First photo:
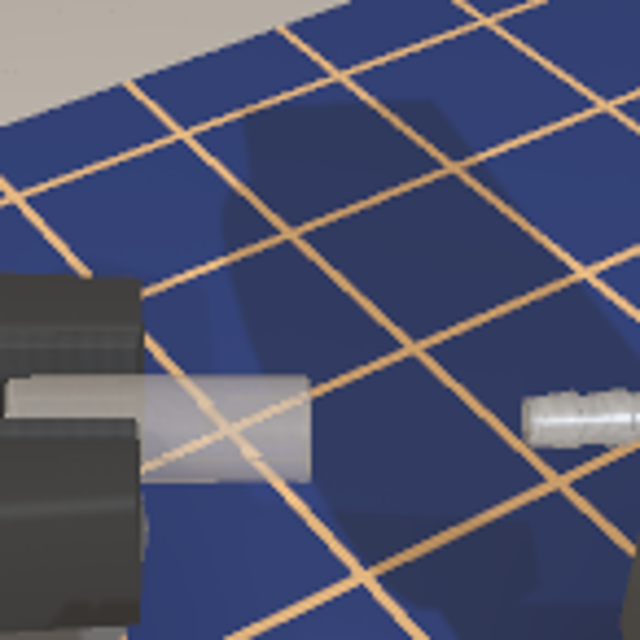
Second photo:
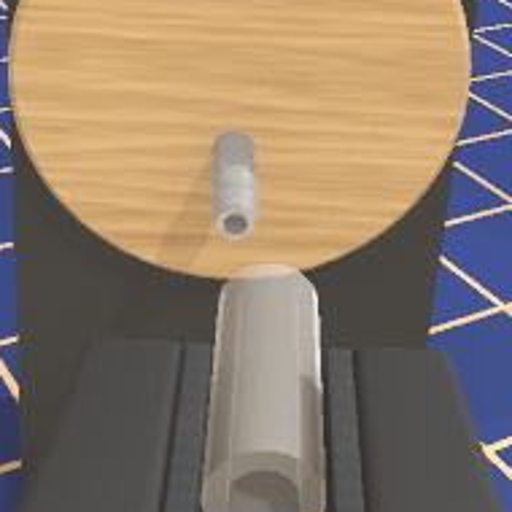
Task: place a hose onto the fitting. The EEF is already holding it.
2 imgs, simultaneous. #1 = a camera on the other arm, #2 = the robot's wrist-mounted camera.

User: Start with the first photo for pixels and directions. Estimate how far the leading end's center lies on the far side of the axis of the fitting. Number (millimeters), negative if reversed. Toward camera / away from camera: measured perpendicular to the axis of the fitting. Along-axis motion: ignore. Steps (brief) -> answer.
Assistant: The first photo: leading end at (308, 428), fitting at (526, 422)
The second photo: leading end at (268, 303), fitting at (235, 224)
Let g be the gap along the axis, d the offset away from the first photo's camera, and s the offset downward in the first photo
s ≈ -0.3 mm
In the first photo it looks 22.1 mm out along the axis: 0.98 g + 0.21 d = 22.1
In the second photo it looks 3.5 mm across the axis (right is positive): -0.76 d + 0.65 s = 3.5
Solving: g = 23.6 mm, d = -4.9 mm
Answer: -4.9
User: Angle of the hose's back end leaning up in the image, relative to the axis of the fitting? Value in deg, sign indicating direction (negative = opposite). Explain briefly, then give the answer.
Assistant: Leading end at (308, 428)
10 mm back along its center line: (211, 429)
If it were straight, that would be at (211, 432)
The difference has a component of 3.6 px up in the image
At about 9.58 px/mm, that's 3.6 / 9.58 = 0.4 mm
Its back end leans asin(0.4 / 10) = 2° that way, so its leading end points down in the image
Answer: 2
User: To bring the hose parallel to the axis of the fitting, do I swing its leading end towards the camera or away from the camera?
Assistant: Away
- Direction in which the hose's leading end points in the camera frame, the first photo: [1.00, -0.01, -0.06]
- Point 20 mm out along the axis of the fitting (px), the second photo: (237, 311)
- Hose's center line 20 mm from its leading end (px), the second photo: (265, 419)
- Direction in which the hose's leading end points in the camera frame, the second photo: [0.00, -0.43, 0.90]
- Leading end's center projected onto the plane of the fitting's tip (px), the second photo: (261, 201)
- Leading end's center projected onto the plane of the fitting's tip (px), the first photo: (536, 419)
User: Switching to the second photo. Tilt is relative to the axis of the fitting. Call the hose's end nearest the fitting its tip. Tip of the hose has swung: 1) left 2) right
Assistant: 2
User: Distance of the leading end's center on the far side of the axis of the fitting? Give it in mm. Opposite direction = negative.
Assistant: -3.2
